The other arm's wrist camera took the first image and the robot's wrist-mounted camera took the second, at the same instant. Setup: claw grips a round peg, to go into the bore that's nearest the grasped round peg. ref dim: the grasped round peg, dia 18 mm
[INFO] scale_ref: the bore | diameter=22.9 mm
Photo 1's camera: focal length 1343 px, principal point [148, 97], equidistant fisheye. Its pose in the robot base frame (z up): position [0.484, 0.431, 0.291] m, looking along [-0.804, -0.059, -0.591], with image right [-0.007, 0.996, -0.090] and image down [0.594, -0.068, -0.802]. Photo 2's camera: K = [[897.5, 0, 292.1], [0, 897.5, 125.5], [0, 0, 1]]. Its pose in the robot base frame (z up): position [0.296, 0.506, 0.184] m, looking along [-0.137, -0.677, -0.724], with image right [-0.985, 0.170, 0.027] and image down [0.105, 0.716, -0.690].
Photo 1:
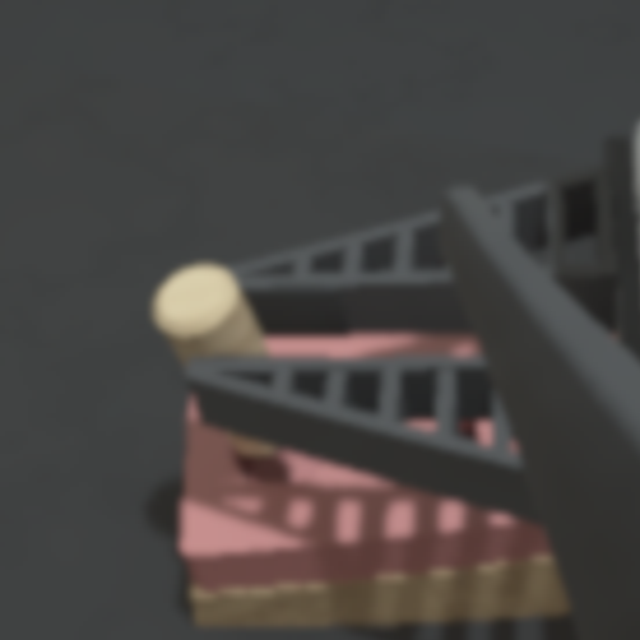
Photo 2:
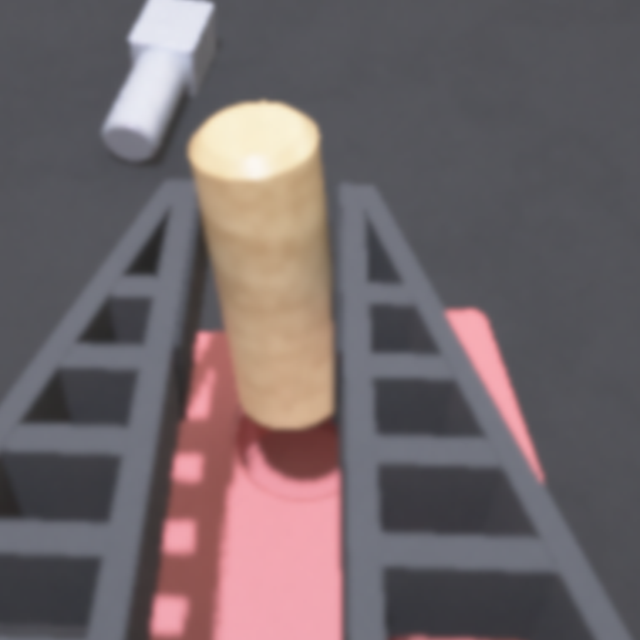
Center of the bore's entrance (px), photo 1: [281, 444]
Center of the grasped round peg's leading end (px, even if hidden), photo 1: [266, 427]
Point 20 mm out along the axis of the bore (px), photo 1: [268, 392]
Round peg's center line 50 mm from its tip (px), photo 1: [196, 303]
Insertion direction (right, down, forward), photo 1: [0.22, 0.79, 0.57]
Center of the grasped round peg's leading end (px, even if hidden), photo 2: [293, 393]
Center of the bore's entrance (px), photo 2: [301, 432]
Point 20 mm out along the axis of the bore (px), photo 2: [304, 363]
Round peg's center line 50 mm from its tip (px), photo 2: [254, 147]
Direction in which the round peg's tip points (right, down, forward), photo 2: [0.11, 0.85, 0.52]
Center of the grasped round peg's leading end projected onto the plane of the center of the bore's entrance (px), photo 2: [292, 422]
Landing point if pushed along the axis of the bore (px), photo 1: [272, 450]
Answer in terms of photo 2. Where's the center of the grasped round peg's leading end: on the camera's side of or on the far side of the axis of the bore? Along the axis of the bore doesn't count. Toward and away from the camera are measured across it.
Far side
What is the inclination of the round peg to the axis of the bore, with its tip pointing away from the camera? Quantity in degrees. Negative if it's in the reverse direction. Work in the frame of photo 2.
-7
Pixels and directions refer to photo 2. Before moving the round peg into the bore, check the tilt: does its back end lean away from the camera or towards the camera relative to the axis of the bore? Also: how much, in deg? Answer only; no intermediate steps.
Away, 7°
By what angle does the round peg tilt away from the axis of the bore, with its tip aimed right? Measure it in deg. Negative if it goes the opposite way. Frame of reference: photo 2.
7
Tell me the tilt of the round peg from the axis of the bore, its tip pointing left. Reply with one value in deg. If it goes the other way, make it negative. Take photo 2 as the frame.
-7
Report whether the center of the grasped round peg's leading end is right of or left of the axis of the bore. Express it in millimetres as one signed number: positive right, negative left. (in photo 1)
-2
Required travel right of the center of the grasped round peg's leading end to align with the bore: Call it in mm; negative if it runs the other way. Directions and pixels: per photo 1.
2
